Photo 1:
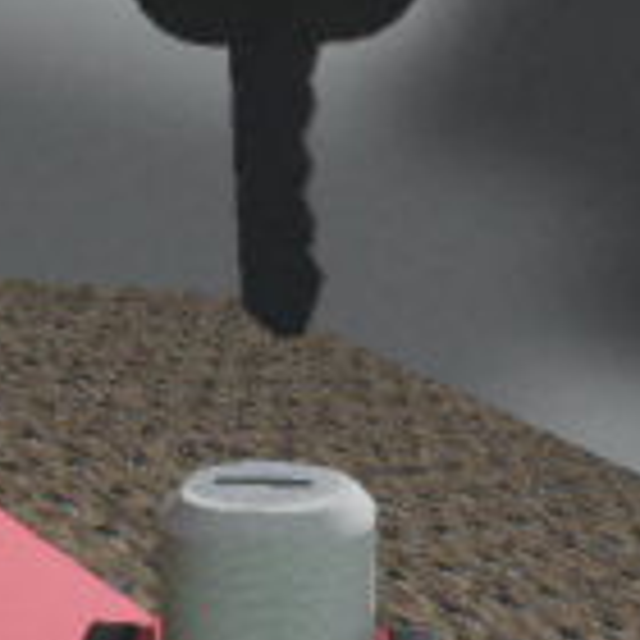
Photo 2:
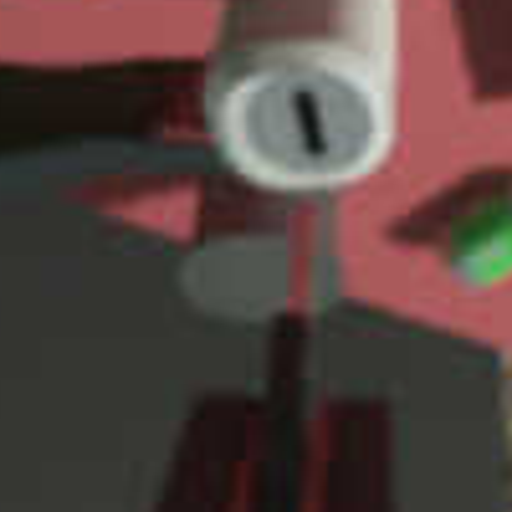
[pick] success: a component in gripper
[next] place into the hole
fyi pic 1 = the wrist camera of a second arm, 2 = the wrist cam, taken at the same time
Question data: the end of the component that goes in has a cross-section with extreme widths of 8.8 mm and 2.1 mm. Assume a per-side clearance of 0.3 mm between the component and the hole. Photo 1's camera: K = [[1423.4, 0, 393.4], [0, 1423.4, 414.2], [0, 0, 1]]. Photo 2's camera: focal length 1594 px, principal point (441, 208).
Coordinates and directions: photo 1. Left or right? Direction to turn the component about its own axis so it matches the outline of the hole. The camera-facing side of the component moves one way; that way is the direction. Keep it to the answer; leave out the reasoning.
Right
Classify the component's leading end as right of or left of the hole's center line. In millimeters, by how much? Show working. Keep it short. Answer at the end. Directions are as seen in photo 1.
Leading end at (291, 336), hole at (263, 482)
Gap along the axis ≈ 14.1 mm
Pushed straight in, it lands at (290, 482)
Its miss has a component of 26.3 px right
Scale that way ≈ 10.54 px/mm
Offset = 26.3 / 10.54 = 2.5 mm
=> 2.5 mm right
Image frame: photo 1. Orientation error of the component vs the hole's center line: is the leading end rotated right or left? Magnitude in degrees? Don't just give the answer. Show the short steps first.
Leading end at (291, 336)
20 mm back along its center line: (281, 116)
If it were straight, that would be at (293, 116)
The difference has a component of 11.2 px left
At about 11.13 px/mm, that's 11.2 / 11.13 = 1.0 mm
Its back end leans asin(1.0 / 20) = 3° that way, so its leading end points right
=> 3° right
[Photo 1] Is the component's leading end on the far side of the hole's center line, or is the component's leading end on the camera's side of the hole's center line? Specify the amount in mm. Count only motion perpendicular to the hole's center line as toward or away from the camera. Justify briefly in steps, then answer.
Photo 1: leading end at (291, 336), hole at (263, 482)
Photo 2: leading end at (305, 221), hole at (309, 123)
Let g be the gap along the axis, d the offset away from photo 1's camera, and s the offset to the right in photo 1
s ≈ 2.5 mm
In photo 1 it looks 13.6 mm out along the axis: 0.96 g + 0.27 d = 13.6
In photo 2 it looks 0.7 mm across the axis (right is positive): 0.93 d + 0.36 s = 0.7
Solving: g = 14.2 mm, d = -0.2 mm
=> 0.2 mm to the camera's side
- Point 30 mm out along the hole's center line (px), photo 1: (265, 162)
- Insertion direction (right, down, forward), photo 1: [-0.02, 0.97, 0.22]
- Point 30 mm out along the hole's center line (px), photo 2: (290, 306)
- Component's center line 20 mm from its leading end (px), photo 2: (298, 344)
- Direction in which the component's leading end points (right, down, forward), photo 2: [-0.03, -0.59, 0.81]
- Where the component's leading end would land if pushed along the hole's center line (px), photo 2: (313, 141)
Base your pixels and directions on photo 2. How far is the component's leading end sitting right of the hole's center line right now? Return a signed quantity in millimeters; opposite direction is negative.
0.7
